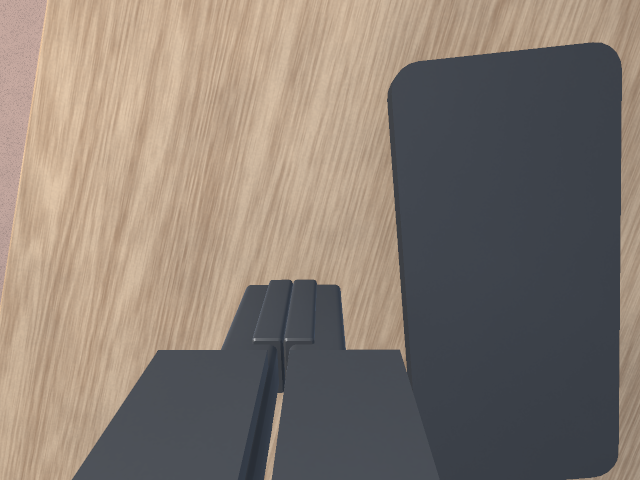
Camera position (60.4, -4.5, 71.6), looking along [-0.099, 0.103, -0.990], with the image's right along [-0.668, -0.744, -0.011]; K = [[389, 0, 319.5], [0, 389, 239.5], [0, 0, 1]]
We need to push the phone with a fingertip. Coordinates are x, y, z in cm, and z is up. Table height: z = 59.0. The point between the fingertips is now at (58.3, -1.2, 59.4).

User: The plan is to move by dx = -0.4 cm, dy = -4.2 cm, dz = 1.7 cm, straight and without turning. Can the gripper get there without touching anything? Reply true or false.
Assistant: true

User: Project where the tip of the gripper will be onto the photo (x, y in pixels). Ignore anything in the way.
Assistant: (413, 229)

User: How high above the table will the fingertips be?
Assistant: 2.1 cm

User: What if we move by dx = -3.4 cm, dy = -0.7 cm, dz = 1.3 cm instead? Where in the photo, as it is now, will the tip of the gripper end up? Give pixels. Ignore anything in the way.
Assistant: (386, 382)

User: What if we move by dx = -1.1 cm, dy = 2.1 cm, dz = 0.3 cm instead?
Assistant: (267, 370)
